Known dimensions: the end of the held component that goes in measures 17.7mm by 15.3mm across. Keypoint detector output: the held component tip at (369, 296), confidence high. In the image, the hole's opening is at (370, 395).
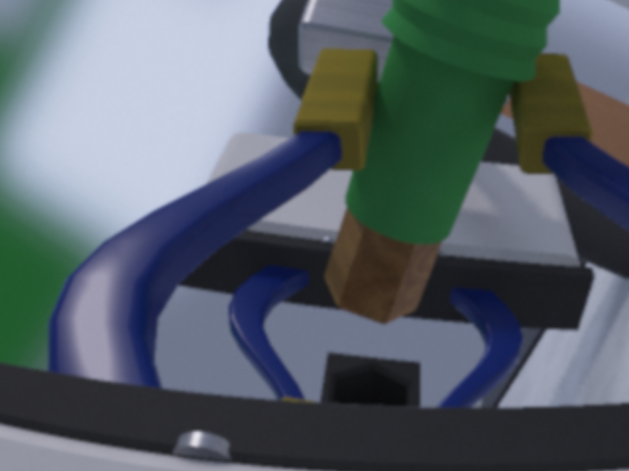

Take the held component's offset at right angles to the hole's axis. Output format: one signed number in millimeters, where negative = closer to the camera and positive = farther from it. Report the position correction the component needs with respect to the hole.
2.3
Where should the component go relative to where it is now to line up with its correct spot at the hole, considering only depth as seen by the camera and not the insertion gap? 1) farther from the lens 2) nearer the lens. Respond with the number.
1
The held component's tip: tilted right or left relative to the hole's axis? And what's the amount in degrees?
11° left
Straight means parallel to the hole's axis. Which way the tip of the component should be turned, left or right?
It should be turned to the right.
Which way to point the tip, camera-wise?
Away from the camera.
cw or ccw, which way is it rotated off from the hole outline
ccw
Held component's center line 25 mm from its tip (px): (410, 178)
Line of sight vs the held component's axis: 57°
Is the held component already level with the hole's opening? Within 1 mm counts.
No
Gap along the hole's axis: 30.0 mm
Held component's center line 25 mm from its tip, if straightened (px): (381, 181)
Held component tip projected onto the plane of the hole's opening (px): (359, 402)
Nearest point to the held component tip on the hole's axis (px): (382, 289)
